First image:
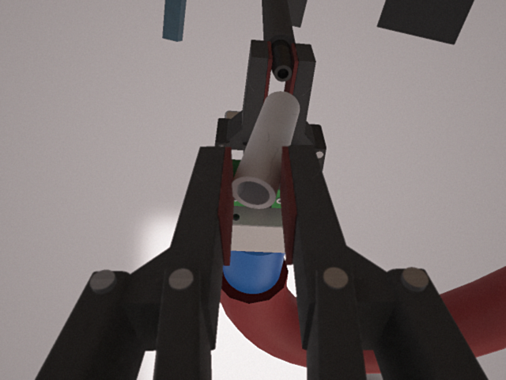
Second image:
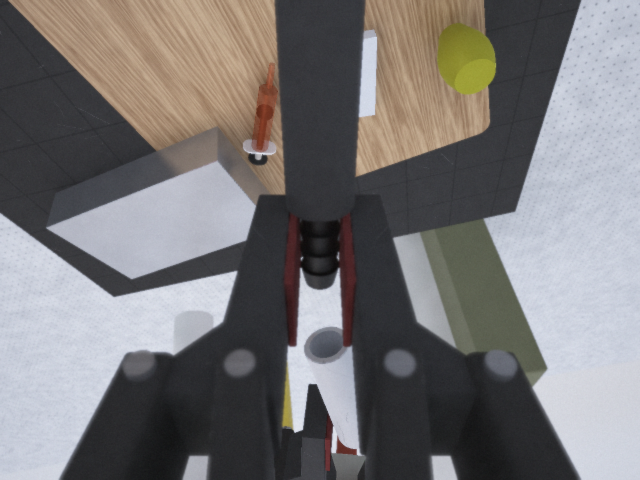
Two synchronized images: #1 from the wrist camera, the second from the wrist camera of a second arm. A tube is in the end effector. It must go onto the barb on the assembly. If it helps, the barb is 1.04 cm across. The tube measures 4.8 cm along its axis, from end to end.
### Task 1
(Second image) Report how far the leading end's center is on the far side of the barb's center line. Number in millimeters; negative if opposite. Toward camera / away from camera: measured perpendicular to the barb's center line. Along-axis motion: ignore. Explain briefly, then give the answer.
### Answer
The second image: leading end at (326, 343), barb at (319, 279)
The first image: leading end at (281, 106), barb at (282, 73)
Let g be the gap along the axis, d the offset away from the second image's camera, and s the offset to the right in the second image
s ≈ 2.0 mm
In the second image it looks 19.7 mm out along the axis: 0.74 g - 0.67 d + 0.01 s = 19.7
In the first image it looks 12.5 mm out along the axis: 0.48 g - 0.85 d - 0.21 s = 12.5
Solving: g = 26.3 mm, d = -0.4 mm
=> -0.4

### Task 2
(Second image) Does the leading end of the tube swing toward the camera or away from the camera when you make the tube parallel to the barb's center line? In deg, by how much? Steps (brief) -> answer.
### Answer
Leading end at (326, 343)
30 mm back along its center line: (346, 401)
If it were straight, that would be at (325, 399)
The difference has a component of 2.6 px toward the camera
At about 2.58 px/mm, that's 2.6 / 2.58 = 1.0 mm
Its rear end leans asin(1.0 / 30) = 2° that way, so its leading end points away from the camera
=> 2 deg toward

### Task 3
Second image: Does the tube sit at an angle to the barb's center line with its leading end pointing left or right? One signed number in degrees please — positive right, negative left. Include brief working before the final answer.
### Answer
Leading end at (326, 343)
30 mm back along its center line: (346, 401)
If it were straight, that would be at (325, 399)
The difference has a component of 20.9 px right
At about 2.87 px/mm, that's 20.9 / 2.87 = 7.3 mm
Its rear end leans asin(7.3 / 30) = 14° that way, so its leading end points left
=> -14
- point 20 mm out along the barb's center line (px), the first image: (285, 97)
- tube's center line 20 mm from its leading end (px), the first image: (271, 137)
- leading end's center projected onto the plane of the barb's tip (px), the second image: (327, 280)
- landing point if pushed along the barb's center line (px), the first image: (278, 74)
